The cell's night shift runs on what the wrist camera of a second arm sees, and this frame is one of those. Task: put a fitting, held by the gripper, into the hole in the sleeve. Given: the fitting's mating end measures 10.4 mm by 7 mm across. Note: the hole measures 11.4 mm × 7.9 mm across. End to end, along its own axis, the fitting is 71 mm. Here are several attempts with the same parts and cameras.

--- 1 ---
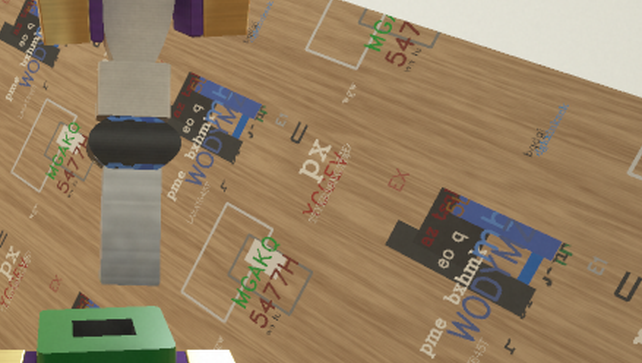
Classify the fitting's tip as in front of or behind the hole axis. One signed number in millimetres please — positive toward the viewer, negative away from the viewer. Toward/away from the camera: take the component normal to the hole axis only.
1.3
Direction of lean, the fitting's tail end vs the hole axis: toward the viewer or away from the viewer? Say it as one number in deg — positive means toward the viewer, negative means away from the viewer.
-14
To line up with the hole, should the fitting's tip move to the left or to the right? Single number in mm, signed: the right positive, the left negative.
-4.6
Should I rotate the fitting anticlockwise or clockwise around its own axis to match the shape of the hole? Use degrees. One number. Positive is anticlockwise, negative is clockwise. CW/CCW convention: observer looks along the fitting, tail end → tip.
1
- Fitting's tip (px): (128, 283)
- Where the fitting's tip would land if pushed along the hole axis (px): (128, 330)

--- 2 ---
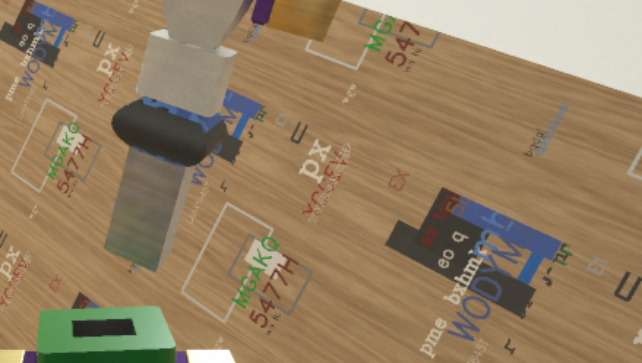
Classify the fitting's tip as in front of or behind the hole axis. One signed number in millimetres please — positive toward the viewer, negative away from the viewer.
-0.4
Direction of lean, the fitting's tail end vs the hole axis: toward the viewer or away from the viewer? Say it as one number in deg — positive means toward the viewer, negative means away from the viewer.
15
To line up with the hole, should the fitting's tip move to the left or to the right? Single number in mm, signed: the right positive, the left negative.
-6.2
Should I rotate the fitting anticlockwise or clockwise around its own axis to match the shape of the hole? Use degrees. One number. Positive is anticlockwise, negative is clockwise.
28
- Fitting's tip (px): (136, 253)
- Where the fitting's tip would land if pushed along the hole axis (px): (136, 326)

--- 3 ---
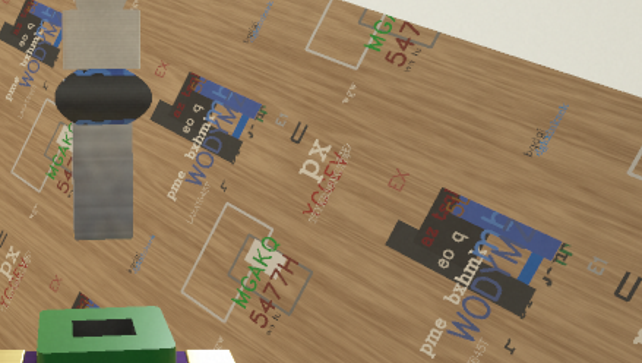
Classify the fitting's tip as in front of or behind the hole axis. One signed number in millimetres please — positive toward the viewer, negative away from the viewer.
0.0
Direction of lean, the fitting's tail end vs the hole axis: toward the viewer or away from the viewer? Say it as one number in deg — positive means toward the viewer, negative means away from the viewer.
0
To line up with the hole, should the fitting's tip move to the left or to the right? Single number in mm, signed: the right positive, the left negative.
0.0
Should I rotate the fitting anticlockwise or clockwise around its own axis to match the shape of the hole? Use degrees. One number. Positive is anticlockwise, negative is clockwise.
0
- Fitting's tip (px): (102, 235)
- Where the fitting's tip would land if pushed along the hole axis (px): (103, 327)

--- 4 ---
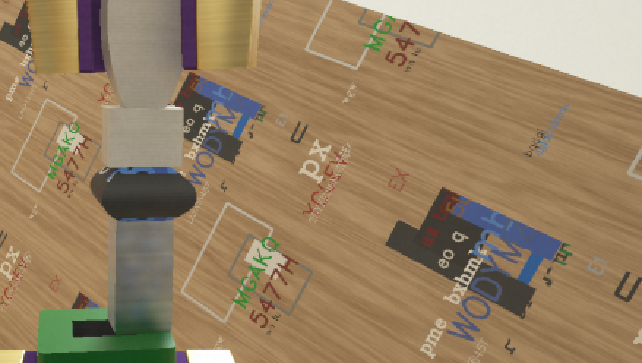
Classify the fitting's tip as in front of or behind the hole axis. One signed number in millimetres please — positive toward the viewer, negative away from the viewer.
0.1
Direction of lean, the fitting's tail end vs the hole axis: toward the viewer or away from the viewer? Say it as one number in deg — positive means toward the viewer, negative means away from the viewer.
0
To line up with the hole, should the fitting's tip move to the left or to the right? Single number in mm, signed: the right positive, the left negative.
-6.5
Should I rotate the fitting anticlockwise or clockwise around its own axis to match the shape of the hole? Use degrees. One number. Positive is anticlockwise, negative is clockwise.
-6
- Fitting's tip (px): (138, 326)
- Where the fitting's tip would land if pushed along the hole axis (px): (138, 327)

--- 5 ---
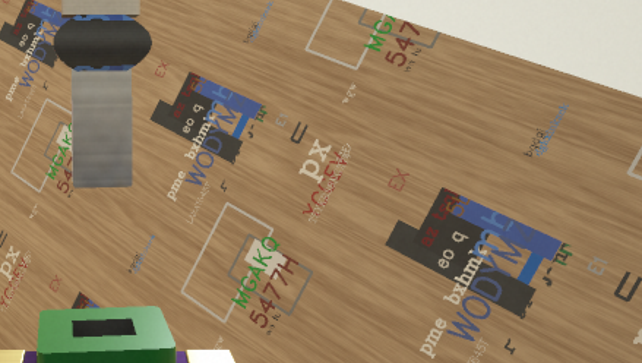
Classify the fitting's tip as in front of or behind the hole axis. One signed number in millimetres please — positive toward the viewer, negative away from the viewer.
0.0
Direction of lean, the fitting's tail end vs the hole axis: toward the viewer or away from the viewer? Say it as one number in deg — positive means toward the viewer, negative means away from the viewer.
0
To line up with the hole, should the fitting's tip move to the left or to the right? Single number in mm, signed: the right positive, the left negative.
0.0
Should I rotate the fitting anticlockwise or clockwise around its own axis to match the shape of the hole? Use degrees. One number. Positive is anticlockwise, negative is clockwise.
0
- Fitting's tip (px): (101, 184)
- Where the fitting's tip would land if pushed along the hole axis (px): (103, 327)

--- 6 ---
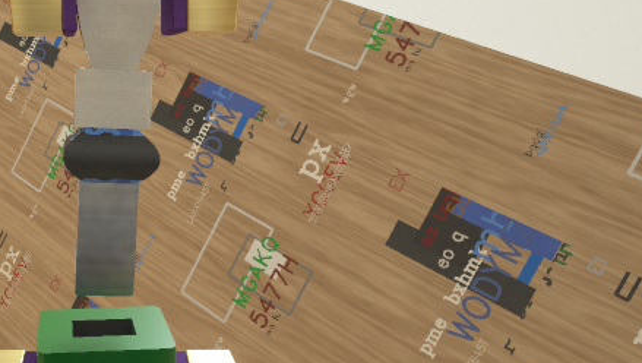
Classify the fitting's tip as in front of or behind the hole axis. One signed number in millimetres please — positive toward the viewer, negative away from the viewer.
-0.2
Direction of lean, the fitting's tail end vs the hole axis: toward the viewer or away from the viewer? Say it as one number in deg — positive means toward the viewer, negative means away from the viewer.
0
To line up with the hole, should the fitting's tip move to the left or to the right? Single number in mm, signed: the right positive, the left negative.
0.0
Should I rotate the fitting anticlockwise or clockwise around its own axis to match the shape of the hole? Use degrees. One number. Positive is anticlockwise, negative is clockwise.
1
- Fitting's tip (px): (102, 289)
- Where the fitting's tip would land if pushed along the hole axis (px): (103, 327)

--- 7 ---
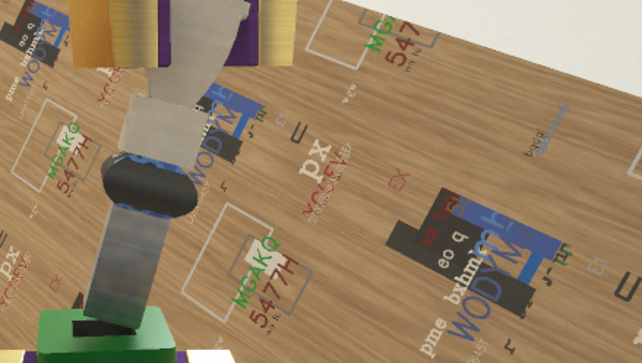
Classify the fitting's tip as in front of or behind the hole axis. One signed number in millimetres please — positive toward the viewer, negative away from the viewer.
1.1
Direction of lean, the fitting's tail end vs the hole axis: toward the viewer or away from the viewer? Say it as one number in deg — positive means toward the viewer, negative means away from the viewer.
-1
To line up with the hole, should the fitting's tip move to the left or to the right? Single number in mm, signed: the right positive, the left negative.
-1.2
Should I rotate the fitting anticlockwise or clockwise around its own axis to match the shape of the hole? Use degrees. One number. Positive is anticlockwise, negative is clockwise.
2
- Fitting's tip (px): (109, 315)
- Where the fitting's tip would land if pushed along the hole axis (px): (110, 329)

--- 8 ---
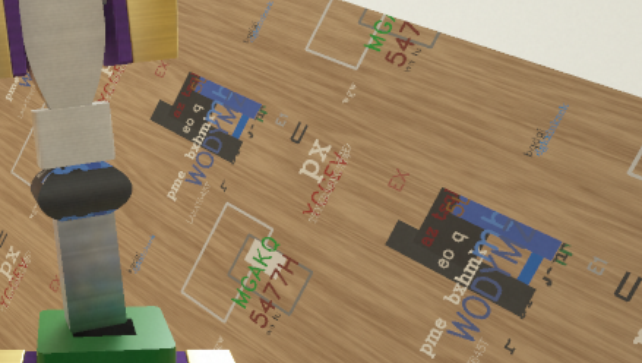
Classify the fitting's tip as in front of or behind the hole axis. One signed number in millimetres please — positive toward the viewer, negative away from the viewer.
-1.1
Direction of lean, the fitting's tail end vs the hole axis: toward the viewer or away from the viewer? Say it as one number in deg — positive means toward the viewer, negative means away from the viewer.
0
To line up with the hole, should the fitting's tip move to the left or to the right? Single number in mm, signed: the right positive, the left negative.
1.4
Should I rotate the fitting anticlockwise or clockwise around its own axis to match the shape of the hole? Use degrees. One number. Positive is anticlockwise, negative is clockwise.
-8
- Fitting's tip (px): (95, 321)
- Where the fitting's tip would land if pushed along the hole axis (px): (95, 325)
